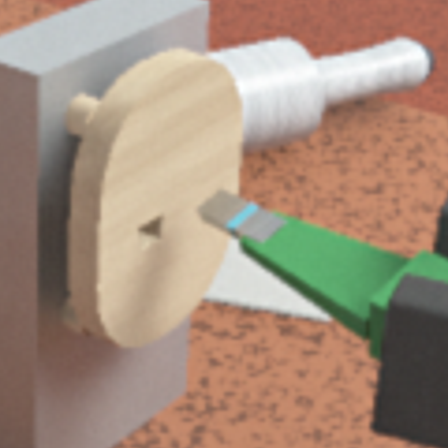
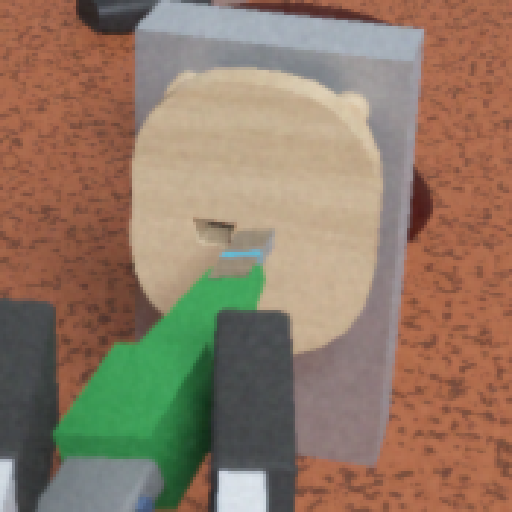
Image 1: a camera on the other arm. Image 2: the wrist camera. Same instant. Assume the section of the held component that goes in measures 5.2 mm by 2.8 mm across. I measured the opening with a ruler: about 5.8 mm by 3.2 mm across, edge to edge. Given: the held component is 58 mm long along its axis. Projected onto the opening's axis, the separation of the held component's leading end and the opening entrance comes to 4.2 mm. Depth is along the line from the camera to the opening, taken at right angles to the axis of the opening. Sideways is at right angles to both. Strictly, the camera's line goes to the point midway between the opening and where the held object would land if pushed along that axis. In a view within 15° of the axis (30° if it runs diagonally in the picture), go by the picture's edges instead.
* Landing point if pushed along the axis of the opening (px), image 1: (182, 197)

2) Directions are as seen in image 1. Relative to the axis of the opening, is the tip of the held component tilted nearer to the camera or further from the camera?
Further

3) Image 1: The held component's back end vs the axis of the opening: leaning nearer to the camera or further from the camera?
Nearer
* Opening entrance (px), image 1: (151, 232)
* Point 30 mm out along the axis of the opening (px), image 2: (144, 353)

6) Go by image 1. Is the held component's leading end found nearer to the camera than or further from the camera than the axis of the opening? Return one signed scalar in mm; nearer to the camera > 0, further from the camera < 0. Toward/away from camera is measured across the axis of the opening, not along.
-4.7

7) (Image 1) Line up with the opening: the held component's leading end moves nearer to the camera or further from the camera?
Nearer
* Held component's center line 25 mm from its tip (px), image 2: (188, 353)

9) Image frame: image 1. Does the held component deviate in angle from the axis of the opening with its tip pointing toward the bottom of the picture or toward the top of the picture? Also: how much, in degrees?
7° up

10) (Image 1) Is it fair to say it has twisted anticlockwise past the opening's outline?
Yes
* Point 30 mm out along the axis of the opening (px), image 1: (349, 306)
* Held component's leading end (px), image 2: (259, 238)
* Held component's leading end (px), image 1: (208, 206)

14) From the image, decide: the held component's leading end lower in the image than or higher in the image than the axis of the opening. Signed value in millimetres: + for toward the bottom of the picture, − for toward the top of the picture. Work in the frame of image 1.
-5.9

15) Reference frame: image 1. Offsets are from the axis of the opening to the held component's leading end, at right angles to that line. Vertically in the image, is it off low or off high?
High
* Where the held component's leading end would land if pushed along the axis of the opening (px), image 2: (266, 223)
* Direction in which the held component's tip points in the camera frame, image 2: [0.34, -0.37, 0.87]
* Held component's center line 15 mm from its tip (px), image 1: (298, 252)
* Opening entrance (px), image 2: (213, 233)

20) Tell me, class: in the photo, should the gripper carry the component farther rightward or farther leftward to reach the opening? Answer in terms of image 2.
It should carry it farther leftward.

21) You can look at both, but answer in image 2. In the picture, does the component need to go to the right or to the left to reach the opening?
It needs to go to the left.
